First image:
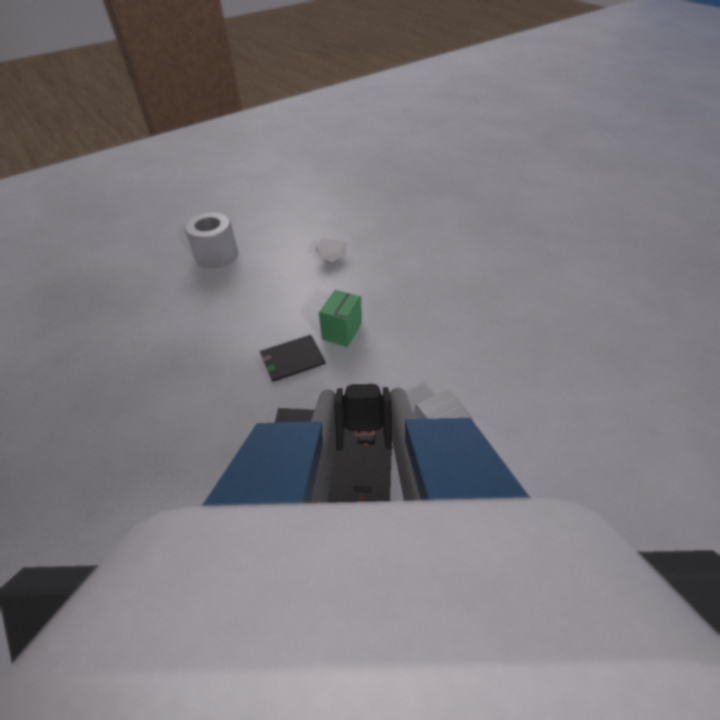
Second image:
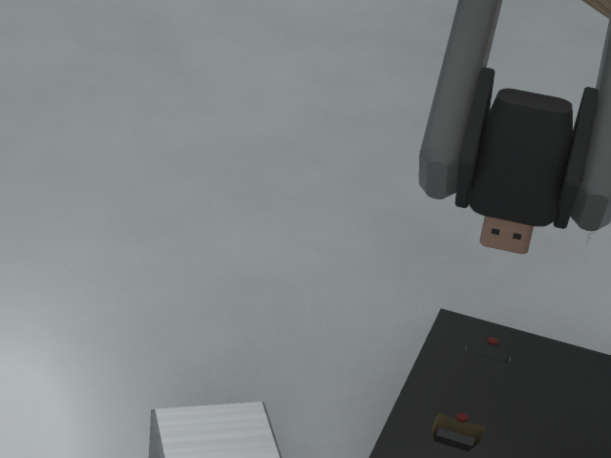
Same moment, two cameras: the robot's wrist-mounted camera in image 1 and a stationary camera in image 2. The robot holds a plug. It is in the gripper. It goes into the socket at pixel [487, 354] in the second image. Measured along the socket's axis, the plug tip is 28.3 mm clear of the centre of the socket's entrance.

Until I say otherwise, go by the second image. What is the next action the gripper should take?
Twist the plug 5.2° clockwise, as seen from its tail end. Move the plug 1.3 mm to the right and 9.1 mm away from the viewer. Then guide it straight in.
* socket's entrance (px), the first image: [362, 488]
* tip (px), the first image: [363, 433]
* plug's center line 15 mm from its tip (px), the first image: [363, 411]
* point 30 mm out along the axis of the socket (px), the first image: [361, 452]
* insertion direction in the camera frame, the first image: [0.02, 0.66, 0.75]
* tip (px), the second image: [503, 247]
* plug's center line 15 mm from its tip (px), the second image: [520, 169]
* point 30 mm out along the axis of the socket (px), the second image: [517, 215]
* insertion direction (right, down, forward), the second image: [-0.10, 0.86, 0.50]
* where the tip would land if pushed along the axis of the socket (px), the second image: [475, 380]
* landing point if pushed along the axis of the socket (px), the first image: [364, 469]
